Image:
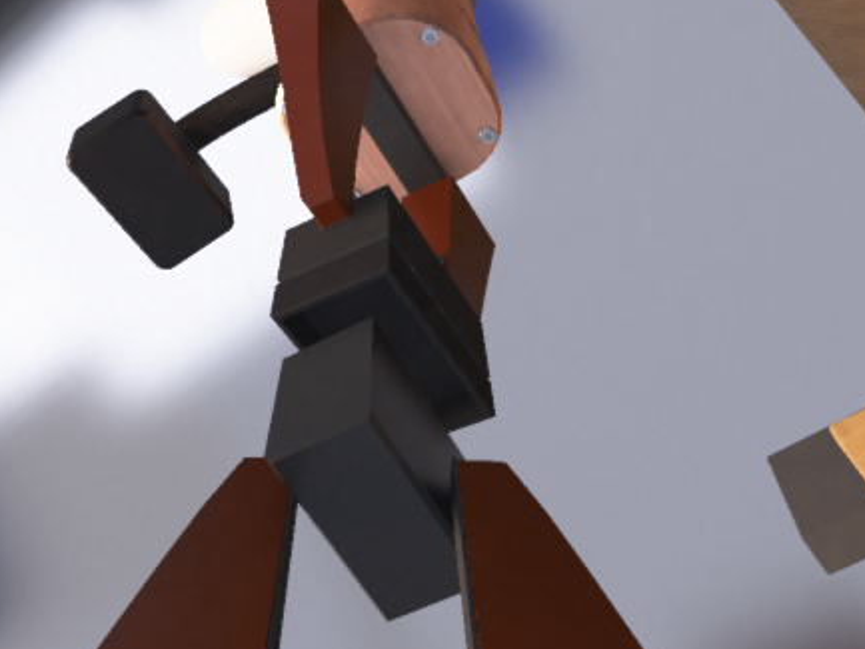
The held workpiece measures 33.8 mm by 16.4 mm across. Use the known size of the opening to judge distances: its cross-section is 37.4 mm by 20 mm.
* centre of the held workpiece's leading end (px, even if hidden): (379, 411)
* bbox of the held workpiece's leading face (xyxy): [290, 319, 464, 496]
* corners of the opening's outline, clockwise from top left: (279, 320), (385, 276), (486, 416), (388, 450)
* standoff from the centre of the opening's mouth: 7.9 mm
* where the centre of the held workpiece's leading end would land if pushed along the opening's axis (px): (380, 372)

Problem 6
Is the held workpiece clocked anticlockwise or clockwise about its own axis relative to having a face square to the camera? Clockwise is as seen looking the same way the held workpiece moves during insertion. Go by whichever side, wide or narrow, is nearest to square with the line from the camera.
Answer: anticlockwise

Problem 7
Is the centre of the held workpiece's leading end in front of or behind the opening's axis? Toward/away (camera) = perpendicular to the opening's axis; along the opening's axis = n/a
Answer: behind

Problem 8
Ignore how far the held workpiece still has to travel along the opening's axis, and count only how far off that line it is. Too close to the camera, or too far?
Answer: Too far.

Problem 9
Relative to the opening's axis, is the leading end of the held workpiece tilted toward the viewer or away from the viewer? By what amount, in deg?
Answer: 10.4° away

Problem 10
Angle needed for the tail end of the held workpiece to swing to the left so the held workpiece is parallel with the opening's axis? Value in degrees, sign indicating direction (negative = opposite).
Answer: 0.2

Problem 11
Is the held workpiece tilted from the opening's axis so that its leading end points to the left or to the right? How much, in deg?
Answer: 0.2° left

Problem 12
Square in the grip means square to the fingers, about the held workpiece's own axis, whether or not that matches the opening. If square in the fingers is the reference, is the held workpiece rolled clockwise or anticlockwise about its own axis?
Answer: anticlockwise
